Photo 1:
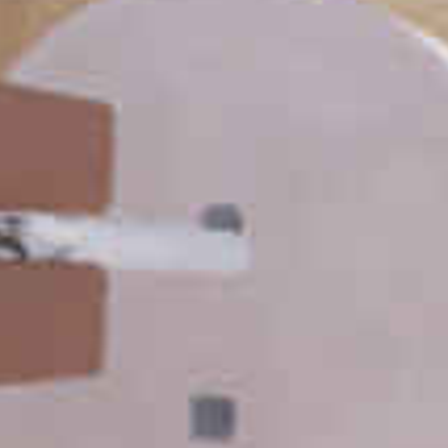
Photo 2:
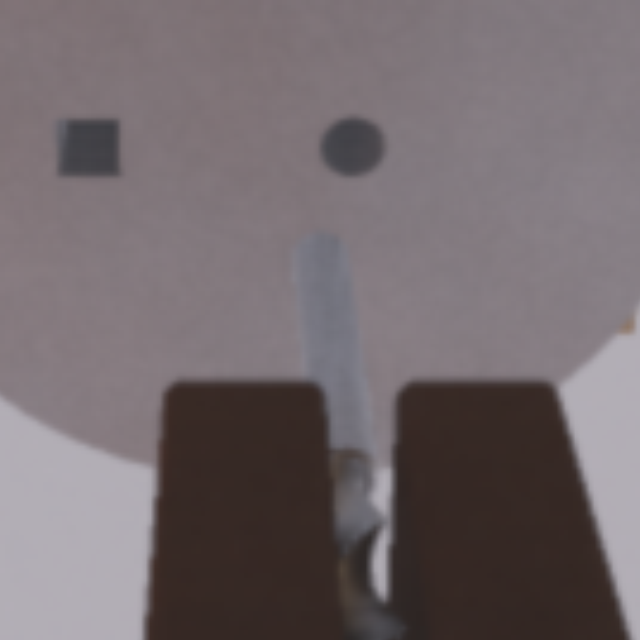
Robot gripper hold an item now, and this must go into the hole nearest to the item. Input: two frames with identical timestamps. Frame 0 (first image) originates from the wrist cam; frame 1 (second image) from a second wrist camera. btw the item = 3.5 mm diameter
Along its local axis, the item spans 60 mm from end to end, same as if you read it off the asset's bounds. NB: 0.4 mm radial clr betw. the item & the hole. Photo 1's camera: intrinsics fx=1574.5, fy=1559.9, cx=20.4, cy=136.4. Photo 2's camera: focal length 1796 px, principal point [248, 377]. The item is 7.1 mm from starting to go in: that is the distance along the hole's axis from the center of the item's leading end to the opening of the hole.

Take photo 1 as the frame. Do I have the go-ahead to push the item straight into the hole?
No. Swing the item's rear end 6 degrees nearer to the camera, pivoting on its leading end. Move the item 0.0022 m toward the top of the picture and 0.0040 m further from the camera. Then slide it straight in.
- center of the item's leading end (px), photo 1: [232, 252]
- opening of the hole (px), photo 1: [220, 226]
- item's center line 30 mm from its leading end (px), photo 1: [35, 239]
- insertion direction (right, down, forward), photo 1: [0.47, 0.08, 0.88]
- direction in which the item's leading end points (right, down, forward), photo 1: [0.55, 0.09, 0.83]
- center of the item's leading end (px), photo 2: [320, 255]
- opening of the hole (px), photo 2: [352, 147]
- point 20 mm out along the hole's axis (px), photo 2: [371, 311]
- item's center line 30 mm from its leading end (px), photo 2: [350, 516]
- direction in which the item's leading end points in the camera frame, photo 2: [-0.01, -0.48, 0.88]
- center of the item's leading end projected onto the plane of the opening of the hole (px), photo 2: [316, 201]
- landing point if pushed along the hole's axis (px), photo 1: [261, 253]

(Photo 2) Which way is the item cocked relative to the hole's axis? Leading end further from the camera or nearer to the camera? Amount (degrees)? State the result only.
further, 5 degrees

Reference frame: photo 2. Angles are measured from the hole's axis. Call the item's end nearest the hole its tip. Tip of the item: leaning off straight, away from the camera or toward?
Away
